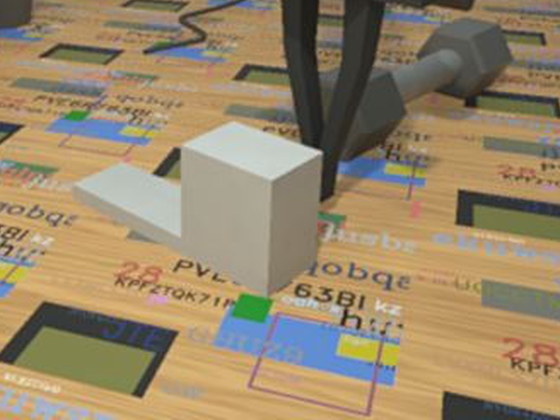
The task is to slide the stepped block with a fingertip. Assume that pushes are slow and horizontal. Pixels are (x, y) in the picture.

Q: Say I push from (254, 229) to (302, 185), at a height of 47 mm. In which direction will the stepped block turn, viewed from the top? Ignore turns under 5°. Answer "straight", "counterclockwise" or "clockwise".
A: counterclockwise
